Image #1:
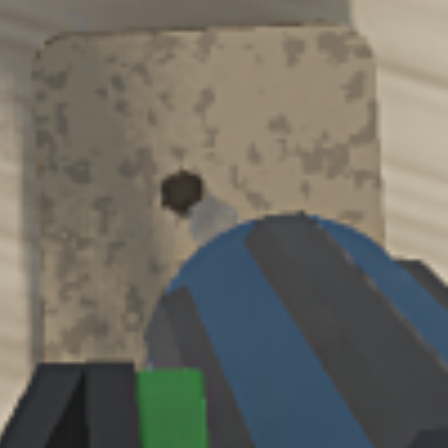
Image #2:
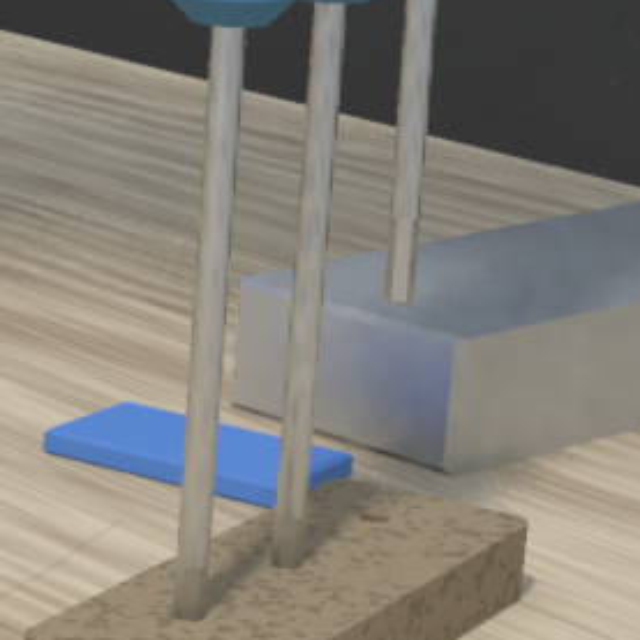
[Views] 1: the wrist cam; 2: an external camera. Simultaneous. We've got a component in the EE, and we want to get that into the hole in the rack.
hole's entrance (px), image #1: [183, 192]
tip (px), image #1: [211, 219]
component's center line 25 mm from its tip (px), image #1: [233, 258]
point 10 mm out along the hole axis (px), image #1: [190, 203]
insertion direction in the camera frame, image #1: [0.00, 0.11, 0.99]
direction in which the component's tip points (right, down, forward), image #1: [0.01, 0.10, 0.99]
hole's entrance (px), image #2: [374, 517]
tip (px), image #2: [398, 301]
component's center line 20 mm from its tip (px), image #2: [411, 130]
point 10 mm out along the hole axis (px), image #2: [381, 436]
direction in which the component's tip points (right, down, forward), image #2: [-0.02, 0.94, 0.33]
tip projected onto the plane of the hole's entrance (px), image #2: [378, 518]
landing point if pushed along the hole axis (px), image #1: [190, 190]
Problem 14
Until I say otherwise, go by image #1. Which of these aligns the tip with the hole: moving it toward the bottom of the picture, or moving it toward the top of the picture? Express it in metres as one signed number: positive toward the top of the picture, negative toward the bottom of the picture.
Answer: -0.0002
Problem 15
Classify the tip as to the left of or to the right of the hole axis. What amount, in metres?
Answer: 0.0005 m right
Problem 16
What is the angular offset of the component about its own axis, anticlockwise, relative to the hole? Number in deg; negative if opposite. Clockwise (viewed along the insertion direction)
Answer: -3
